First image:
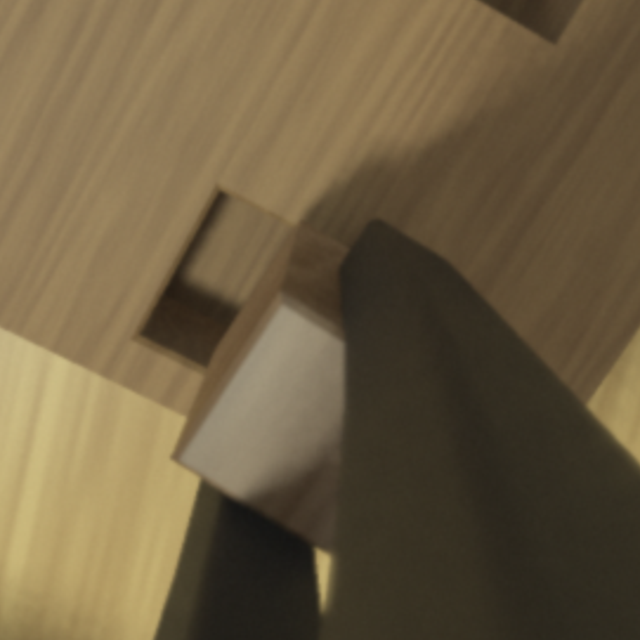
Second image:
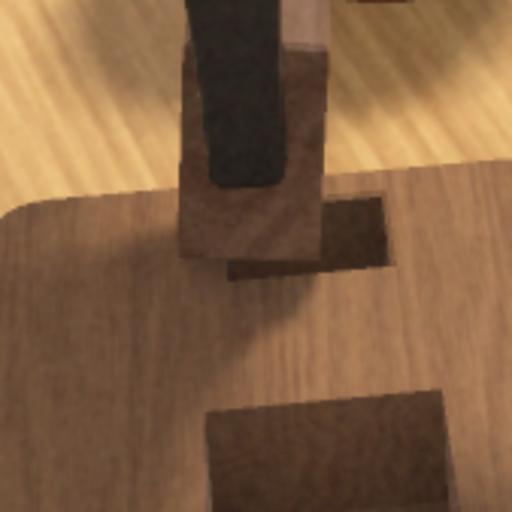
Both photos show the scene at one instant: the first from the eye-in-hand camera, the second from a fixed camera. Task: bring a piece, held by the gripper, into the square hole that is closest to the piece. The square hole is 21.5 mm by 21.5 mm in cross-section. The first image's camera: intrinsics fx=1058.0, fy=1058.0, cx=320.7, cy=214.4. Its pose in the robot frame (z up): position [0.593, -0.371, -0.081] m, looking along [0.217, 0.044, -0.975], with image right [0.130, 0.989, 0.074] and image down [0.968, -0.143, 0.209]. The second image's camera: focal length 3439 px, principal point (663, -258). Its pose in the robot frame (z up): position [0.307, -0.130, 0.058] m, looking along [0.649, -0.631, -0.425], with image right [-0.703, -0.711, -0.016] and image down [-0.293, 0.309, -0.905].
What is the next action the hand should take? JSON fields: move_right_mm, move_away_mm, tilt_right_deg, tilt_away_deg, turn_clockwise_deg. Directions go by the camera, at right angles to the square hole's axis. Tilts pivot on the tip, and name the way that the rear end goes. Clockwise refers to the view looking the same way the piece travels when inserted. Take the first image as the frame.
{"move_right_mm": -8.5, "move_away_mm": -1.1, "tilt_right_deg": 4, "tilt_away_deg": 5, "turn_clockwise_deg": -3}
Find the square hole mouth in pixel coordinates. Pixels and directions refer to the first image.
(255, 305)
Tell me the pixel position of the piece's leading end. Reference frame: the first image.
(325, 324)
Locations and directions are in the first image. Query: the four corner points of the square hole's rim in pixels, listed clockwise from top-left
(219, 190), (374, 272), (289, 412), (138, 337)
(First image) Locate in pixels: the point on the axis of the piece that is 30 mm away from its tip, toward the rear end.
(314, 422)
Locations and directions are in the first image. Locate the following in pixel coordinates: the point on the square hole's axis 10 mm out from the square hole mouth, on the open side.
(253, 337)
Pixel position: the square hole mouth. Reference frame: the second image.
(308, 234)
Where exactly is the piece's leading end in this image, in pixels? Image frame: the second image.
(250, 227)
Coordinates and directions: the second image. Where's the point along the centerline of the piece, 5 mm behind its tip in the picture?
(251, 195)
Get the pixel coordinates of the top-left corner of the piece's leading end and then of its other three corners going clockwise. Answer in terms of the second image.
(188, 193), (315, 197), (313, 261), (182, 258)
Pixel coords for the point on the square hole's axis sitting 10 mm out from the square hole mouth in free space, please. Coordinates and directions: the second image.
(304, 169)
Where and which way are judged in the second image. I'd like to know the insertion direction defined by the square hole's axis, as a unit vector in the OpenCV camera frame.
[0.03, 0.94, 0.34]
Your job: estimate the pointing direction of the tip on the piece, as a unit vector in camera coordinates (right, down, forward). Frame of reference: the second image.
[-0.08, 0.93, 0.37]
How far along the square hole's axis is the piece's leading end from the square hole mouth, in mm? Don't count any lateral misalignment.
4 mm
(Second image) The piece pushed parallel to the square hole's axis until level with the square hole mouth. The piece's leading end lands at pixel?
(251, 250)
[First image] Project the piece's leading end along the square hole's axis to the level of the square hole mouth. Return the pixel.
(324, 313)
